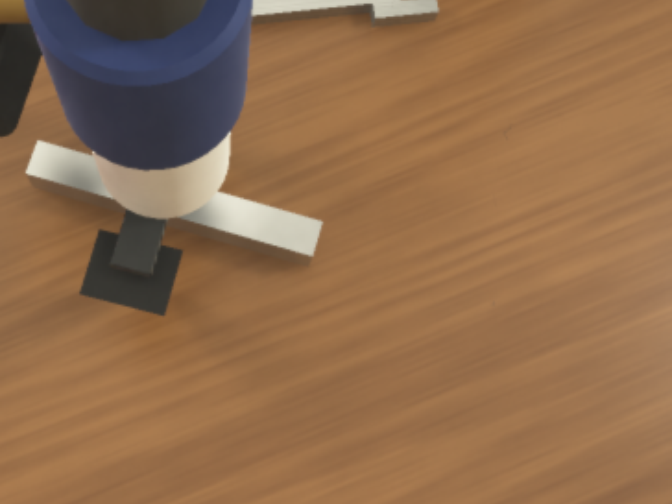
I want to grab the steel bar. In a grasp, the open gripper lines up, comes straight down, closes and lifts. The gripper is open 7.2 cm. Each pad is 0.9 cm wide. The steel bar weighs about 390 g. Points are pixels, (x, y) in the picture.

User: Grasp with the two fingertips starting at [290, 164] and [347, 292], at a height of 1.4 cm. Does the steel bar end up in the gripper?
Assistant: No.
